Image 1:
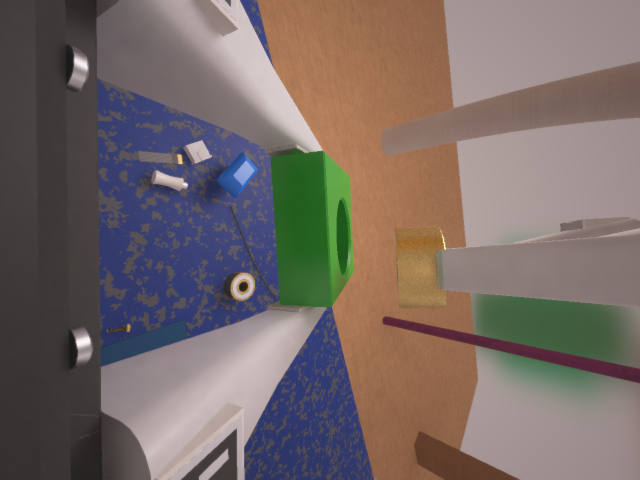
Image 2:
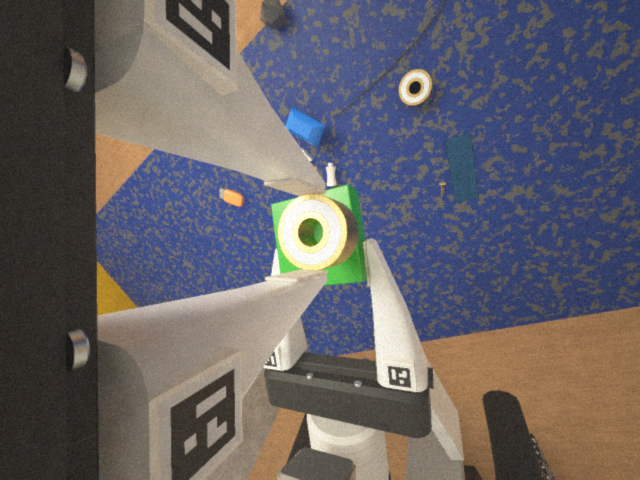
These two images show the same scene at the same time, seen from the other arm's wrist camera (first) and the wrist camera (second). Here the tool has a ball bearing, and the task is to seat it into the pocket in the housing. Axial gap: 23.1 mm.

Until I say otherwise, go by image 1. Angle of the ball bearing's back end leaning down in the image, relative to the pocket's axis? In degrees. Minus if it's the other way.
-1
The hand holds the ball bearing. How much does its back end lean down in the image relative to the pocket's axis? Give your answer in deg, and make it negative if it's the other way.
-1
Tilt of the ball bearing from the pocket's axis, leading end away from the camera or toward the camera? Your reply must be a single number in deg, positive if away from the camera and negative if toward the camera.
0
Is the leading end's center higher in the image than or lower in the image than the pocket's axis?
lower
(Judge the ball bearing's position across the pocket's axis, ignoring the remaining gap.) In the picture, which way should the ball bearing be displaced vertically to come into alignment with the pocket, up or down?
Up
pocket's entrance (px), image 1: [344, 237]
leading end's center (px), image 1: [397, 267]
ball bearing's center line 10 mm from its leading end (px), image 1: [421, 266]
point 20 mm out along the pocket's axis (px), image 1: [388, 235]
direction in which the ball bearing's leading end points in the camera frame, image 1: [-0.96, 0.05, 0.27]
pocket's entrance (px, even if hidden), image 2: [319, 234]
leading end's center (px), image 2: [325, 233]
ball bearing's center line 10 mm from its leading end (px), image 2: [317, 232]
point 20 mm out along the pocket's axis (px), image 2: [304, 233]
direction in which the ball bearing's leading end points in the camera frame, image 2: [0.42, 0.00, 0.91]
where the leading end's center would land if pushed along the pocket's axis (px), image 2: [340, 234]
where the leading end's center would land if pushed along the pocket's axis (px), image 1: [345, 267]
